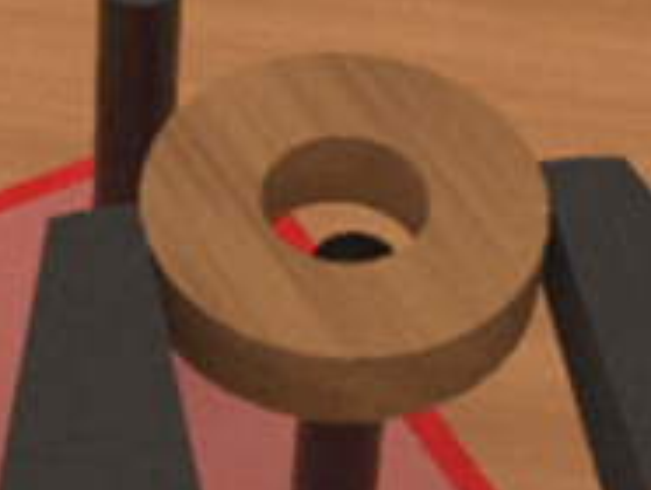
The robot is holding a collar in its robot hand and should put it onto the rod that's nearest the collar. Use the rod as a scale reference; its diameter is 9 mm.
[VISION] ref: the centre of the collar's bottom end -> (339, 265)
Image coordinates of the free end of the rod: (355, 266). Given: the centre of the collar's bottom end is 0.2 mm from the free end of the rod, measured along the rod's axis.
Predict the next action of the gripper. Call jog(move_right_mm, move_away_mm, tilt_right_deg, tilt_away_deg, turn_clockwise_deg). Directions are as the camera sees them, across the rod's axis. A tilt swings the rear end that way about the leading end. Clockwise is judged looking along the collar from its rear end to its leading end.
jog(1.6, 0.2, 0, 0, 0)
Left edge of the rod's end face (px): (309, 261)
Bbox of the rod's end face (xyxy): [309, 231, 401, 301]
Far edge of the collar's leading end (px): (353, 120)
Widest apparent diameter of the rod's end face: 93 px
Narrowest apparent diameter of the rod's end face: 70 px
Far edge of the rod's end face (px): (358, 231)
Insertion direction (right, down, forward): [-0.08, 0.76, 0.65]
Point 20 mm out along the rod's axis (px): (368, 123)
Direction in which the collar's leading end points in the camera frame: [-0.08, 0.76, 0.65]
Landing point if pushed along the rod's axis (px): (339, 266)
